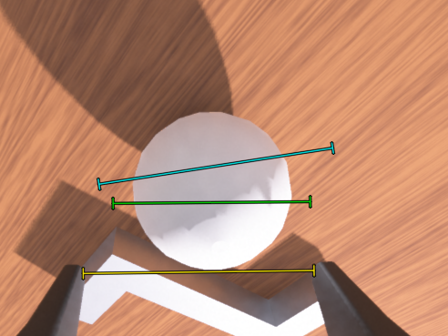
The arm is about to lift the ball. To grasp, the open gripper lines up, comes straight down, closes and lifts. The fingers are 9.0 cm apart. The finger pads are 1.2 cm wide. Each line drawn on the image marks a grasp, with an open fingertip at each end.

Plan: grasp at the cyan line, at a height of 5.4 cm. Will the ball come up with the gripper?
No
